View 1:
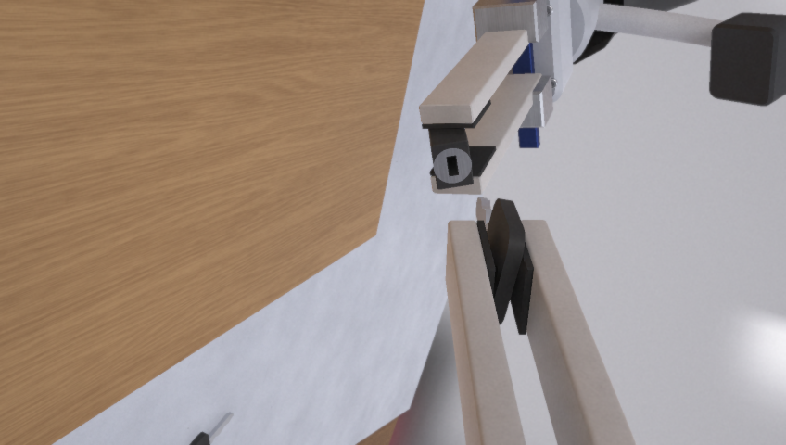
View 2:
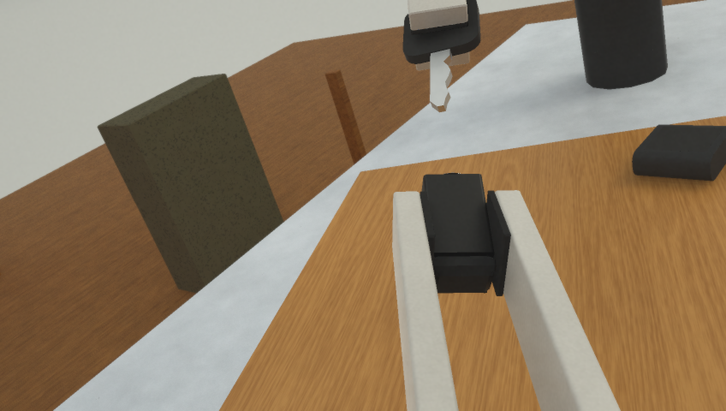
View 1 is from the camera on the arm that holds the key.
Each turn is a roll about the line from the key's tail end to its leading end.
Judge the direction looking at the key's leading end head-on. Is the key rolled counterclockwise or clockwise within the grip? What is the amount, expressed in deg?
counterclockwise, 10 degrees
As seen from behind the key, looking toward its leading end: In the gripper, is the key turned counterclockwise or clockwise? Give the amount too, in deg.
clockwise, 10 degrees
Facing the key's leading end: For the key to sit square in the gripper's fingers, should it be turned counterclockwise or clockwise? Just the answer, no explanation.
clockwise
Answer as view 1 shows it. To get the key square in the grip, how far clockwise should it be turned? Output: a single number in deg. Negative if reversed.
-10
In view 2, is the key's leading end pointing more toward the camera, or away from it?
toward
